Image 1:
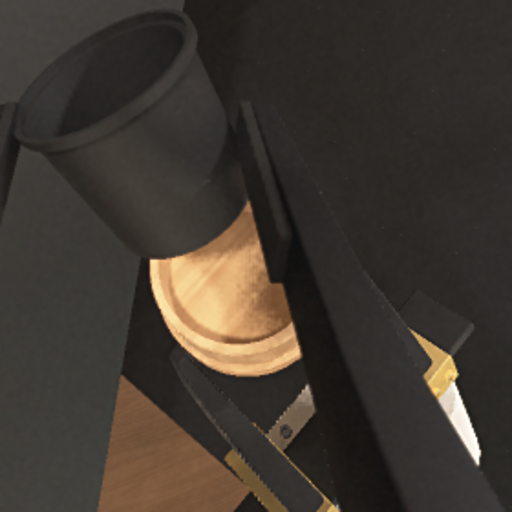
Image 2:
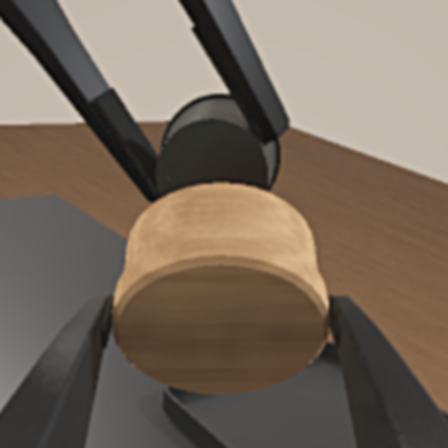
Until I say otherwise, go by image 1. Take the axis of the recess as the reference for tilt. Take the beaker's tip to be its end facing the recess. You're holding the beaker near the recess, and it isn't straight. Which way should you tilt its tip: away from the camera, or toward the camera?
away
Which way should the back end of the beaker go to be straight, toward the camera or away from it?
Toward the camera, by 28°.
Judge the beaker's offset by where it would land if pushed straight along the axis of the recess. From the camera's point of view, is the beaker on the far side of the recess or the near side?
The far side
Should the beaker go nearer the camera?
Yes
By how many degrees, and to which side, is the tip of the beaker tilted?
9° to the right
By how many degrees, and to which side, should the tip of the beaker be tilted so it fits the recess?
9° to the left
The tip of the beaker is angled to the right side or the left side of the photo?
It is angled to the right side.
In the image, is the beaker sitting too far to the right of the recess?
No
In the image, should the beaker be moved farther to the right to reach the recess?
Yes
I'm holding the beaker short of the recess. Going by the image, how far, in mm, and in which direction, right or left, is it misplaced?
5.0 mm, left
